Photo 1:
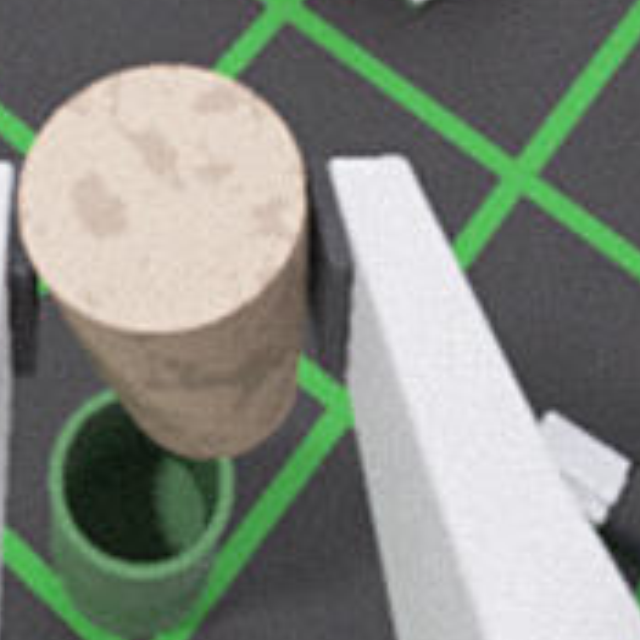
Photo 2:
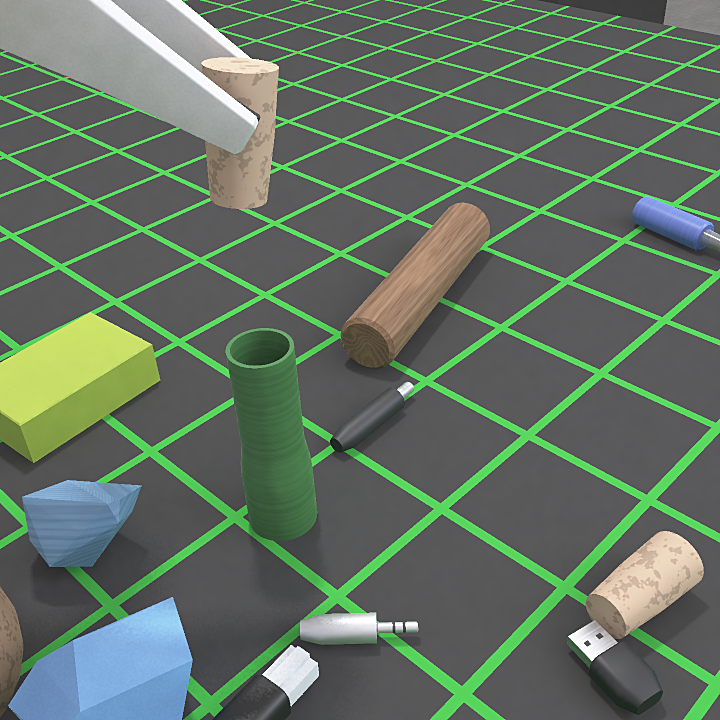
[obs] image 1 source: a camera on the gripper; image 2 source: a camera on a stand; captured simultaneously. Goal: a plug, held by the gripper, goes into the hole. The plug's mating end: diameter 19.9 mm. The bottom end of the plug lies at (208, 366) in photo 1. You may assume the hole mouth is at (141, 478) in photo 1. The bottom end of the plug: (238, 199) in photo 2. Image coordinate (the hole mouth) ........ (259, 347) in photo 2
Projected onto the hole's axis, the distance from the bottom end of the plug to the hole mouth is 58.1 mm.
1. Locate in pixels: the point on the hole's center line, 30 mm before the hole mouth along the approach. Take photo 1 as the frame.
(146, 434)

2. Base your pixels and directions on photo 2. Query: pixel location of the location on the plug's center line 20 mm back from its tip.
(239, 131)

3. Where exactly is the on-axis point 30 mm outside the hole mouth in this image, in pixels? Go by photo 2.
(249, 271)

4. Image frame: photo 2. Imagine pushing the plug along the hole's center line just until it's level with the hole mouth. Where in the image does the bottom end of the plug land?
(260, 356)

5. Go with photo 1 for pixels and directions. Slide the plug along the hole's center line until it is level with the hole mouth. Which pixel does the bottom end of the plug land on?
(183, 468)

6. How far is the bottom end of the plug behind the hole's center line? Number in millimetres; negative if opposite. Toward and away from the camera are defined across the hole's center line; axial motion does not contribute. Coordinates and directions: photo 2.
-5.4

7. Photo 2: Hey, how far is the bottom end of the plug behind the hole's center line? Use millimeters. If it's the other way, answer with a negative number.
-5.4

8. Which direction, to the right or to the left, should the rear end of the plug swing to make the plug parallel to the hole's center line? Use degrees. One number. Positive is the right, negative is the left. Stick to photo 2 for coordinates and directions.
-8

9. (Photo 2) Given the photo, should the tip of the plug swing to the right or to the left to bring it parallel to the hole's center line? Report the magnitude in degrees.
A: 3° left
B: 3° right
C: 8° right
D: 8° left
C

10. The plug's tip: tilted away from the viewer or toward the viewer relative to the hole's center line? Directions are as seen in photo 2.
Toward

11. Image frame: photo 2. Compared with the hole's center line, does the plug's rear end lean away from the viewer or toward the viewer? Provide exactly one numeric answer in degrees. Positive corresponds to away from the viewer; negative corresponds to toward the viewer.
7

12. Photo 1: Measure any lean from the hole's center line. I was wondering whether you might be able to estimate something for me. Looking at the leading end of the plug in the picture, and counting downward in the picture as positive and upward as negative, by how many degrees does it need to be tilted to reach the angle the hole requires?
-7°

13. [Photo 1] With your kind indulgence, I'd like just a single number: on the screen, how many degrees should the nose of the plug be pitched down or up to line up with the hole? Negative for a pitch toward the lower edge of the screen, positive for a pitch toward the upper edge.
+7°

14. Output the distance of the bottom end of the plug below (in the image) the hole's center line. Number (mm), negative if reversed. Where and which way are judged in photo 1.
-1.1

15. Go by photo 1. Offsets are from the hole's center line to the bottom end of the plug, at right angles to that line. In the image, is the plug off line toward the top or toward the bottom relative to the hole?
Toward the top
